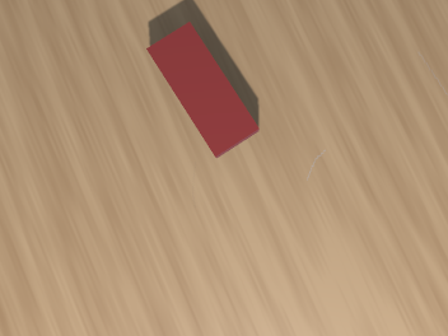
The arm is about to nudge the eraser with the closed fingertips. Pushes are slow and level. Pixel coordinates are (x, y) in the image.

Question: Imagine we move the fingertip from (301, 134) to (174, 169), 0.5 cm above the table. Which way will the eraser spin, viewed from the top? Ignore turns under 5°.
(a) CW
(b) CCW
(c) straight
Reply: a
